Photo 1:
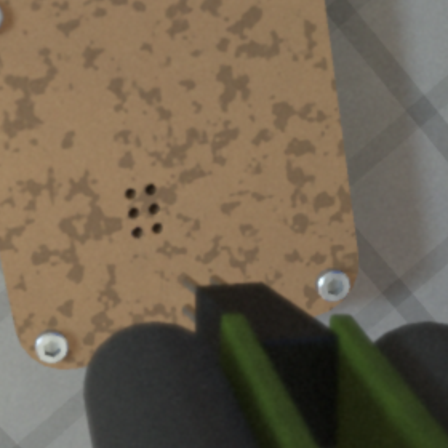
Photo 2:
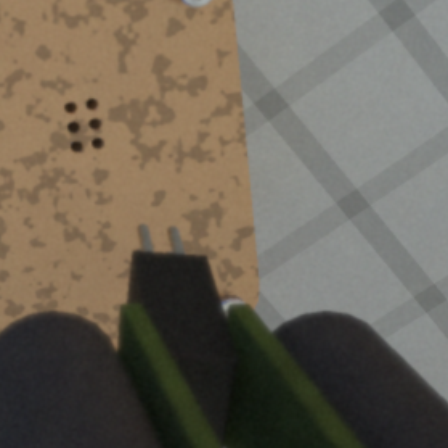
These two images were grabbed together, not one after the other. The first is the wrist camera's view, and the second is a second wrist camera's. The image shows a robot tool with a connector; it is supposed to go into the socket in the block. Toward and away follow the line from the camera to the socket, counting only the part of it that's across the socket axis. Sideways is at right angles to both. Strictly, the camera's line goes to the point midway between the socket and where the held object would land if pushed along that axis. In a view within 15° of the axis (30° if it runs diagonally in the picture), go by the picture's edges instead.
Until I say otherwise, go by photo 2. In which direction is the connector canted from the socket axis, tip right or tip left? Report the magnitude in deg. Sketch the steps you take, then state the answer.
Tip at [154, 254]
20 mm back along its center line: [179, 367]
If it were straight, that would be at [199, 353]
The difference has a component of 23.3 px left
At about 10.05 px/mm, that's 23.3 / 10.05 = 2.3 mm
Its tail end leans asin(2.3 / 20) = 7° that way, so its tip points right
Answer: Right, 7 deg
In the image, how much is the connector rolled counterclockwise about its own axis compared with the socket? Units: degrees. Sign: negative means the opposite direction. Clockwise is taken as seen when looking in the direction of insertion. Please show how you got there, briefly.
Across its tip, its midline runs from [136, 253] to [173, 256]
Matched to the socket, that would run from [136, 256] to [173, 253]
So it's rolled about 11° clockwise
Answer: -11
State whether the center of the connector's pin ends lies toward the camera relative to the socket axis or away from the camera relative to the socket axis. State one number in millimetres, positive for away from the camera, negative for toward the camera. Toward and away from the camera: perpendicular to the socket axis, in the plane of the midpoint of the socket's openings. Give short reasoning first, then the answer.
Photo 2: tip at [154, 254], socket at [84, 126]
Photo 1: tip at [200, 308], socket at [144, 211]
Let g be the gap along the axis, d the offset away from photo 2's camera, and s the offset to the right in photo 2
s ≈ 2.0 mm
In photo 2 it looks 17.5 mm out along the axis: 0.39 g + 0.92 d - 0.02 s = 17.5
In photo 1 it looks 13.5 mm out along the axis: 0.39 g - 0.9 d - 0.18 s = 13.5
Solving: g = 40.2 mm, d = 2.0 mm
Answer: 2.0
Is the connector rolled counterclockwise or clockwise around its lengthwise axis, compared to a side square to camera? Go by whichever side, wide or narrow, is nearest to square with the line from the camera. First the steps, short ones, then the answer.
Across its tip, its midline runs from [136, 253] to [173, 256]
Square to the camera, that would run from [136, 257] to [173, 251]
So it's rolled about 16° clockwise
Answer: Clockwise
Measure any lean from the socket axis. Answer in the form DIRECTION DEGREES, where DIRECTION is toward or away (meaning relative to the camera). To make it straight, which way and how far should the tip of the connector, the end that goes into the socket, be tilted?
away 2
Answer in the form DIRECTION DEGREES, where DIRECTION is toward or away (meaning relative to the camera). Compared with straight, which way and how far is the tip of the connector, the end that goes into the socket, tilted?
toward 2
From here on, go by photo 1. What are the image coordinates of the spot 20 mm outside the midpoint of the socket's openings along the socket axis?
[177, 255]
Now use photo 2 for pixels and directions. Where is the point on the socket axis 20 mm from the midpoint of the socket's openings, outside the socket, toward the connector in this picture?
[104, 176]
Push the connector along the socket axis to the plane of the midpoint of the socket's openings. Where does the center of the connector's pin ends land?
[100, 132]
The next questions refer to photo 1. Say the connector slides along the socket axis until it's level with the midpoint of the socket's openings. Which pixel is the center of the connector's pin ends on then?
[129, 206]
